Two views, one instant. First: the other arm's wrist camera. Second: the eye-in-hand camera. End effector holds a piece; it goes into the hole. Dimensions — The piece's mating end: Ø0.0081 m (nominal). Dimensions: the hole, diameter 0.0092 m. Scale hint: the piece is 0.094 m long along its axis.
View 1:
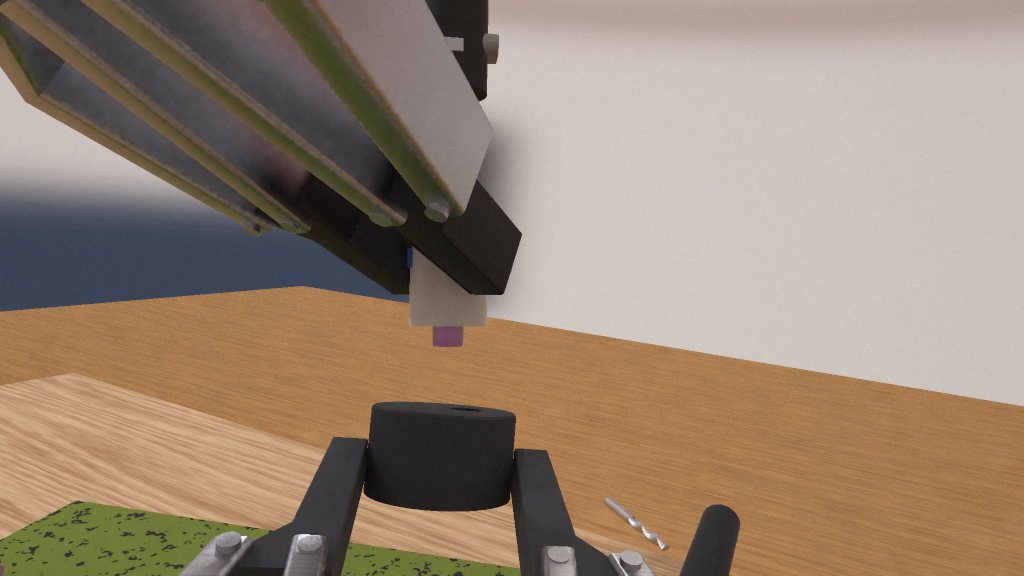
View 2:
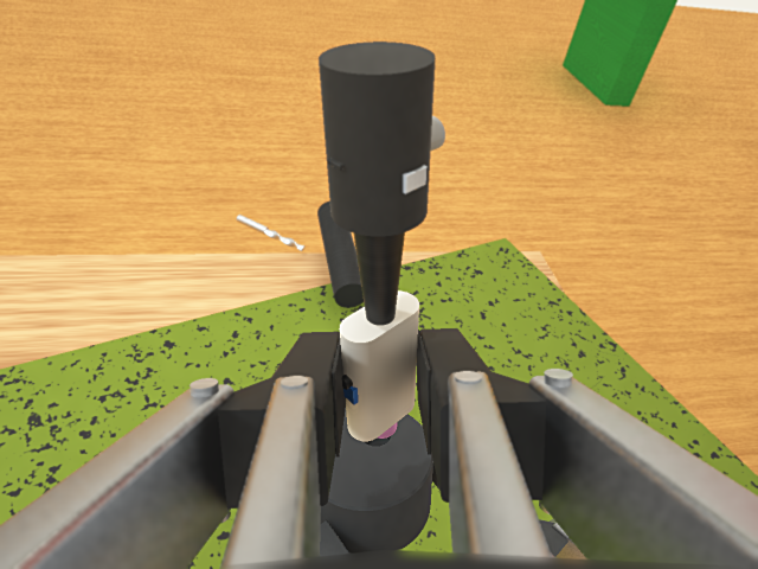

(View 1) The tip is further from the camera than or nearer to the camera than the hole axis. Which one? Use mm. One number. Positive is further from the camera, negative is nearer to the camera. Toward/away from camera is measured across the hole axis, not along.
-10.8

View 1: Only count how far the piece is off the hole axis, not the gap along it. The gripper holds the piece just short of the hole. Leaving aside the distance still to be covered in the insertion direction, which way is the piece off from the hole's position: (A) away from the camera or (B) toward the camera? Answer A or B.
B

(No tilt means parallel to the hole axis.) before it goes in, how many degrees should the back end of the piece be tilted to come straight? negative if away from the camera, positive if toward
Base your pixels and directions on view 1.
-5°

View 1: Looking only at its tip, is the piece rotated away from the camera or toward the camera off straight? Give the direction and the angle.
Away from the camera, 5°

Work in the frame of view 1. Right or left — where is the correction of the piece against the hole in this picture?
Right

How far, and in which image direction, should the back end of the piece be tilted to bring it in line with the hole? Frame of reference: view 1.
4° to the right

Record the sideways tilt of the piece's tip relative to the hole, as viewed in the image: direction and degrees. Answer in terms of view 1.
Right, 4°
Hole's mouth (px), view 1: (466, 409)
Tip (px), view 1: (447, 345)
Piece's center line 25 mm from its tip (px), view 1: (449, 250)
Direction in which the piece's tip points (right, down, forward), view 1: [-0.02, 1.00, -0.01]
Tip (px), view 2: (382, 426)
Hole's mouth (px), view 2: (376, 434)
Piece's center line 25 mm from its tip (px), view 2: (381, 361)
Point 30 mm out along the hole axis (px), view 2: (373, 358)
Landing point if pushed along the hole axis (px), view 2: (382, 467)
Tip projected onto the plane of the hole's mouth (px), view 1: (441, 410)

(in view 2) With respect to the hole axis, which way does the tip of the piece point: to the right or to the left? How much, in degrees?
0 degrees
